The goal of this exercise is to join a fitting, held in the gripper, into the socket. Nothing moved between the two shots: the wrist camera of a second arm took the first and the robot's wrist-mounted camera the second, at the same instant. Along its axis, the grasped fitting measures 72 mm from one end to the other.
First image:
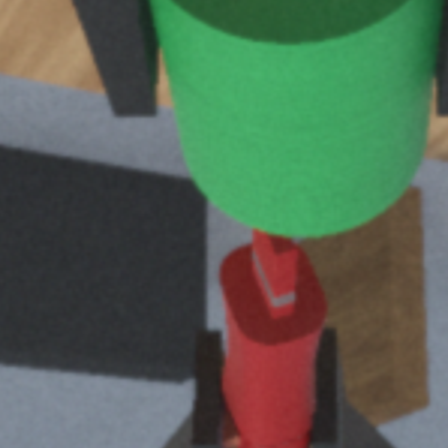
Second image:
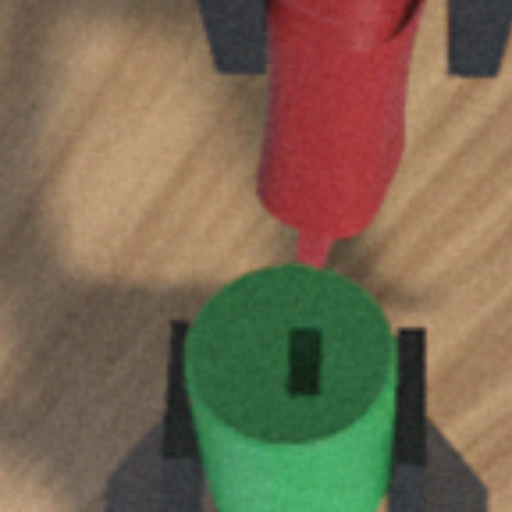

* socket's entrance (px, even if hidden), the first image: [287, 136]
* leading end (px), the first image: [275, 226]
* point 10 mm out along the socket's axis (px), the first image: [291, 180]
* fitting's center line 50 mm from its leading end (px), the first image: [269, 389]
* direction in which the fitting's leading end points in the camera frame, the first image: [0.03, -0.42, -0.90]
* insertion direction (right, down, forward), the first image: [-0.03, -0.34, -0.94]
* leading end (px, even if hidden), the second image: [322, 233]
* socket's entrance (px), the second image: [304, 360]
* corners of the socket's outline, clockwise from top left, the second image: [288, 326], [321, 326], [319, 395], [286, 395]
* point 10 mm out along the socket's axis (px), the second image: [302, 324]
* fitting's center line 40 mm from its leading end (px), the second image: [343, 42]
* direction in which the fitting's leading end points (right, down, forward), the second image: [-0.05, 0.34, 0.94]
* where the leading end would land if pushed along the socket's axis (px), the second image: [325, 343]
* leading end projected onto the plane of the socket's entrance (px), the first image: [263, 116]
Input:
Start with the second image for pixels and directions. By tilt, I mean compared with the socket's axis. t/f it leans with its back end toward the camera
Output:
true
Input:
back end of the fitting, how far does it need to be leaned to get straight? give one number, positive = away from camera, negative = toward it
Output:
+5°
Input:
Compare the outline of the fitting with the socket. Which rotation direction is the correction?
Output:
Counterclockwise
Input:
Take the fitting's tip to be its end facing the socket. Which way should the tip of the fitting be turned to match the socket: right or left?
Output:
Right
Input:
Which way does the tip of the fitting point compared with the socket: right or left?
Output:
Left
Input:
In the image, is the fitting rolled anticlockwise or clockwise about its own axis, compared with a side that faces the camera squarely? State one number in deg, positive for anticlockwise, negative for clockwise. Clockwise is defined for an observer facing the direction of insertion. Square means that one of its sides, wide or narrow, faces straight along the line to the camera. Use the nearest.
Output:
-16
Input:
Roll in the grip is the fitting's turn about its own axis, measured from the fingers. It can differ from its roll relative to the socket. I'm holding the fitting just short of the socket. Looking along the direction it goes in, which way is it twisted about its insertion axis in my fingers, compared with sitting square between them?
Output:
Clockwise
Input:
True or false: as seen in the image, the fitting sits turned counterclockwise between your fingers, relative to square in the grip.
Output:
False
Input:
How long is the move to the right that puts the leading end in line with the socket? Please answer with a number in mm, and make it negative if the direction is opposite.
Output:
-3
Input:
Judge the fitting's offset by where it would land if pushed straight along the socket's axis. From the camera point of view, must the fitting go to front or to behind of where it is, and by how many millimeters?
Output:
To front, 2 mm
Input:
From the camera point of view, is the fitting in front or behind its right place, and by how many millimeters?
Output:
Behind, 2 mm
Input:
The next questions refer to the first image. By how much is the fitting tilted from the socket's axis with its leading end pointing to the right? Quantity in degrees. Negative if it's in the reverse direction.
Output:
+4
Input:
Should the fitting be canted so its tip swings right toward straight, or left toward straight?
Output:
Left
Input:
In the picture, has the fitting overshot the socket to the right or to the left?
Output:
It has overshot to the left.
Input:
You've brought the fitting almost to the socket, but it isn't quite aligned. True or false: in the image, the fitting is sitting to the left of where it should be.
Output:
True
